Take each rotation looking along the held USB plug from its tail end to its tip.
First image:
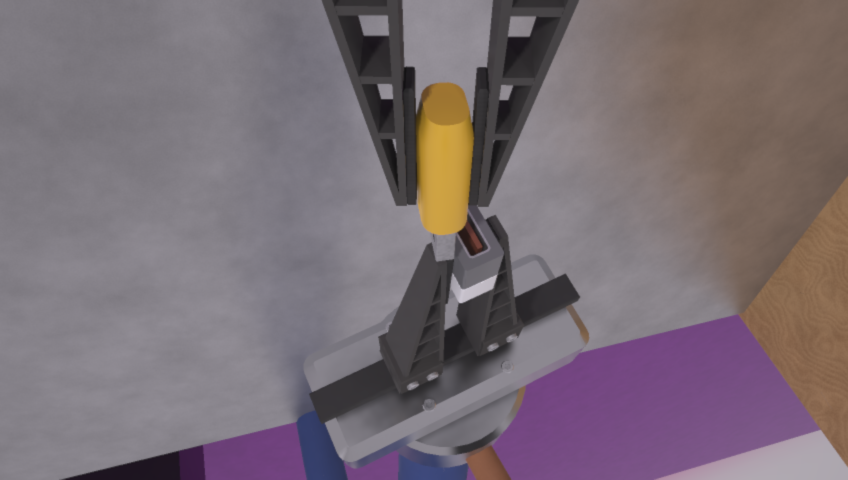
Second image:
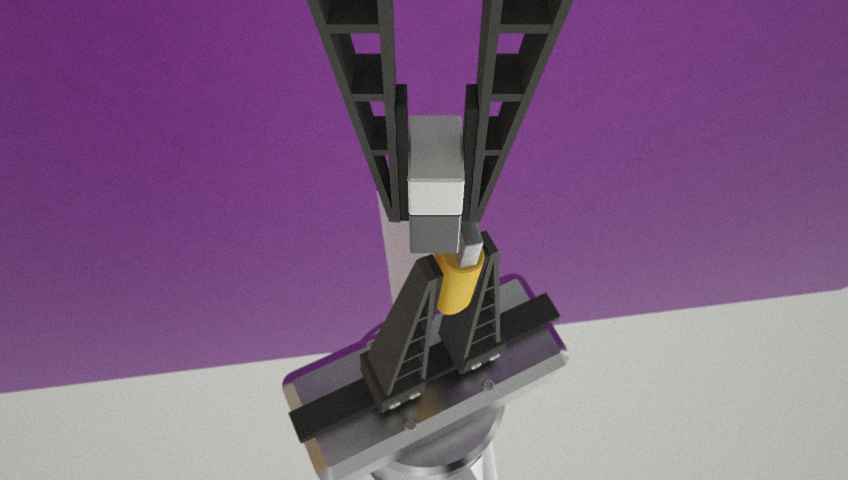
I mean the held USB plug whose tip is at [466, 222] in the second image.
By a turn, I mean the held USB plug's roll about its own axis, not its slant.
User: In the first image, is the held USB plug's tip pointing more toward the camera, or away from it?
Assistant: away
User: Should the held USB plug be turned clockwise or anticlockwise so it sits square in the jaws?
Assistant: clockwise
